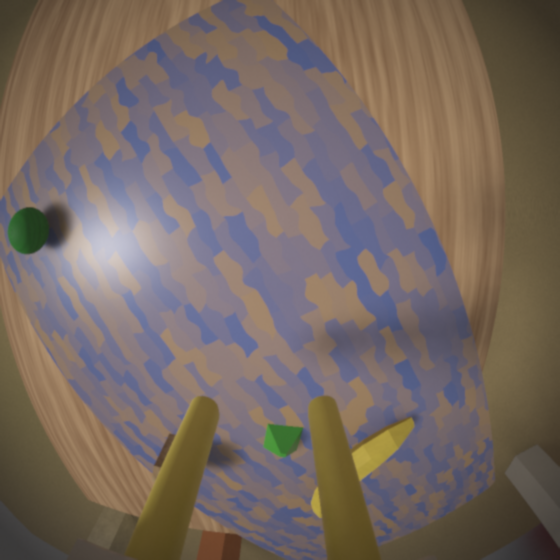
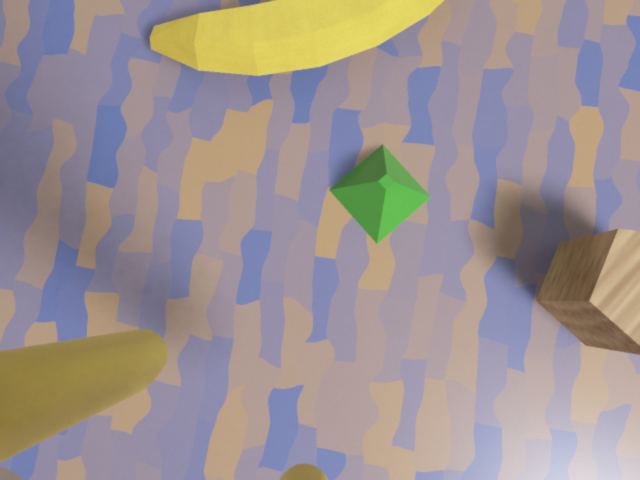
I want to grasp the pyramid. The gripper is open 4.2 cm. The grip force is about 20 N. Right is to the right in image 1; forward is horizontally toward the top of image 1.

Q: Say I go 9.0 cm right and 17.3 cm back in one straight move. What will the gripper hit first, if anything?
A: Nothing
